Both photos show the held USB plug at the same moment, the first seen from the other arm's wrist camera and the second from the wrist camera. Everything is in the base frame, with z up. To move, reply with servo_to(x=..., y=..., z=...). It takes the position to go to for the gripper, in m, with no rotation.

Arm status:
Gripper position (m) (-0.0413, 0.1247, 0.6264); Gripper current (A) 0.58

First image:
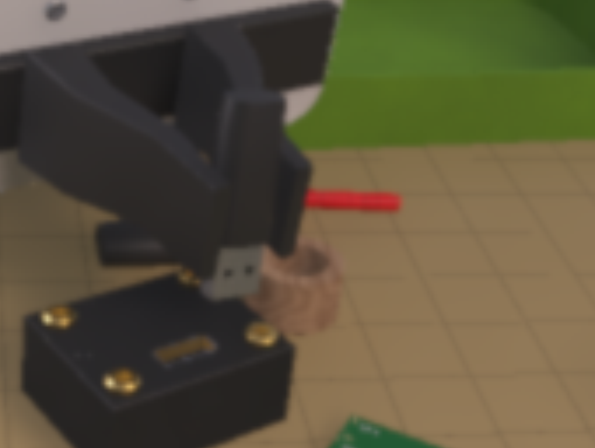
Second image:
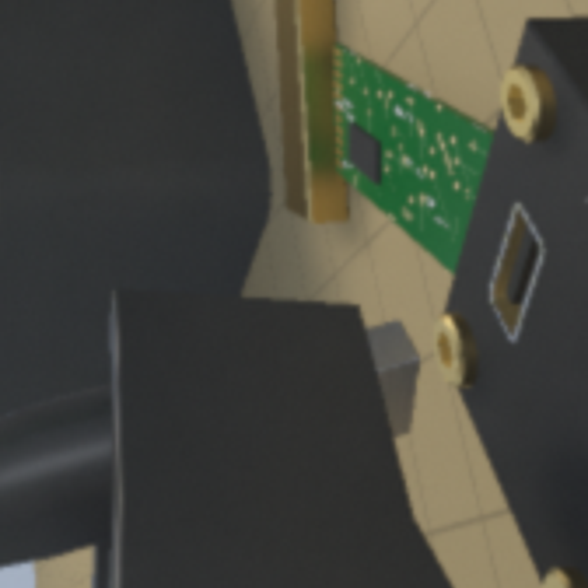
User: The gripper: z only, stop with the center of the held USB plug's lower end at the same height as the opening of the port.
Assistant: servo_to(x=-0.0413, y=0.1247, z=0.6167)
